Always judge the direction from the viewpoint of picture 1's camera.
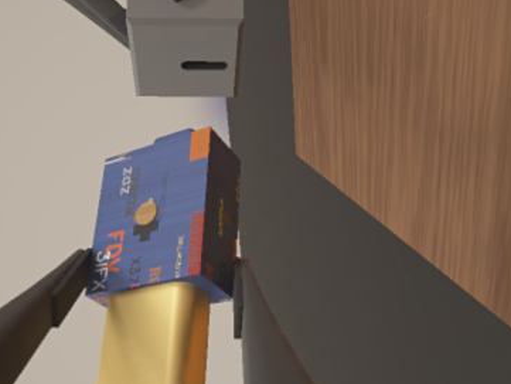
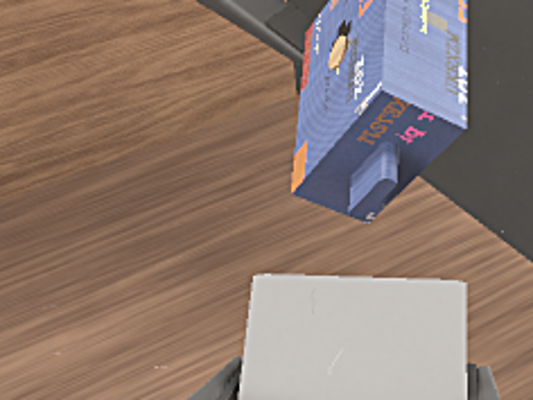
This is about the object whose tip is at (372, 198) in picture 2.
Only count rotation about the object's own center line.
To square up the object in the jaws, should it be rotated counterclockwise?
no
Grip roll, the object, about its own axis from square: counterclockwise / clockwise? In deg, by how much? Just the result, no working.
31 degrees counterclockwise
